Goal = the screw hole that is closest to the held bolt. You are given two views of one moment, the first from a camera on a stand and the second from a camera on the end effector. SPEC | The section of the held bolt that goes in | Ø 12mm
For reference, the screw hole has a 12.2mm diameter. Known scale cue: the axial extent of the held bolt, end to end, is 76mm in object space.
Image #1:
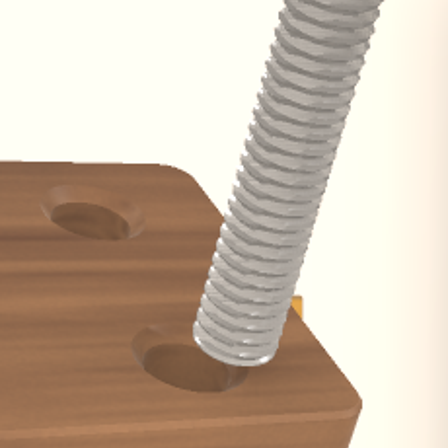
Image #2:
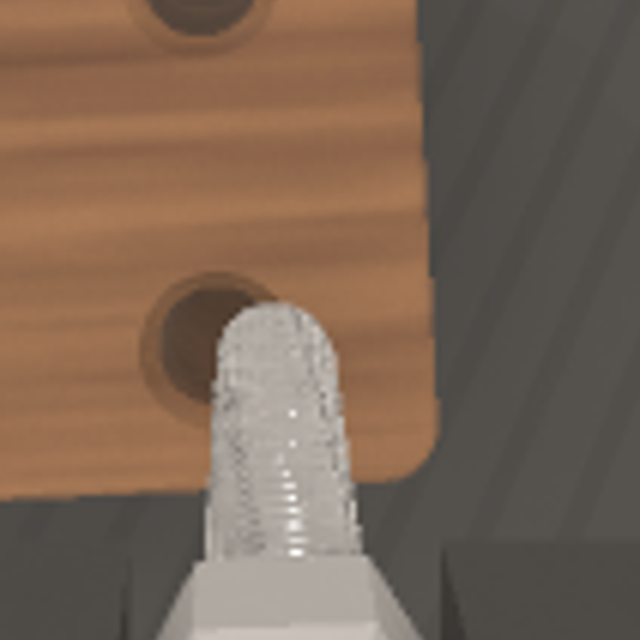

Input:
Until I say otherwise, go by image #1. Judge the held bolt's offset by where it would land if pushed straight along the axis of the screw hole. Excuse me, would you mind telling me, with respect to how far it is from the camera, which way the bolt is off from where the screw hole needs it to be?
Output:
Too far from the camera

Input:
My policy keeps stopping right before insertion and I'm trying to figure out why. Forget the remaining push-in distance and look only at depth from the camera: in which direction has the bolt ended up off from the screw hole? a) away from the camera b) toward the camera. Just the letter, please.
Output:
a

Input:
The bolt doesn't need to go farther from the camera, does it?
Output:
No, it doesn't.

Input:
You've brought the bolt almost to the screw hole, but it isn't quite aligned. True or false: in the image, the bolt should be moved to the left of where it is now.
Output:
True
